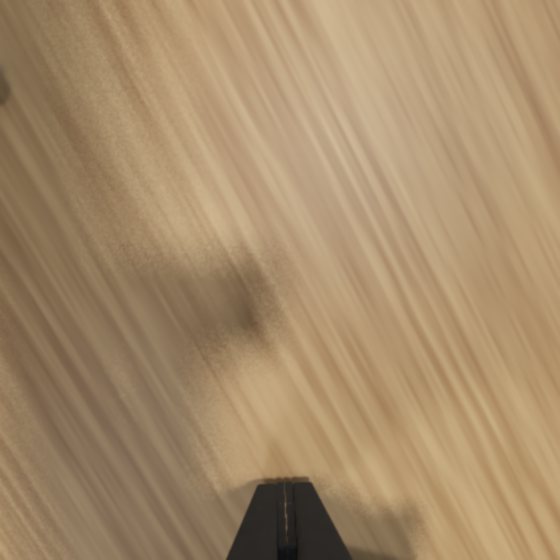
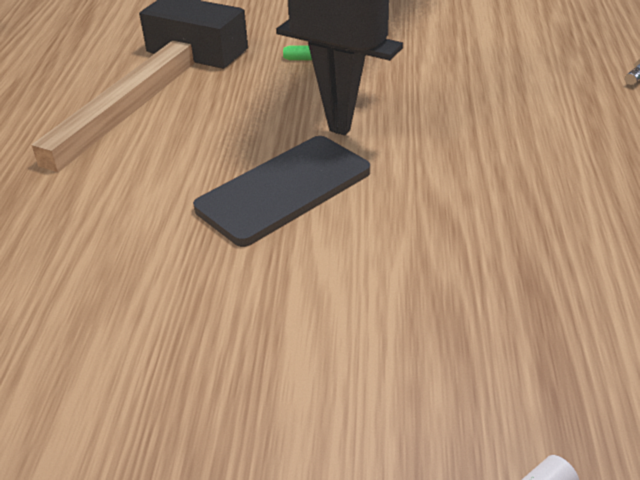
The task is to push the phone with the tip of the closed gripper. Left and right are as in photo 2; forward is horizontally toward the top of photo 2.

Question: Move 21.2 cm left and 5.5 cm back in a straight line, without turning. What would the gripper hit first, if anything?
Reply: The phone
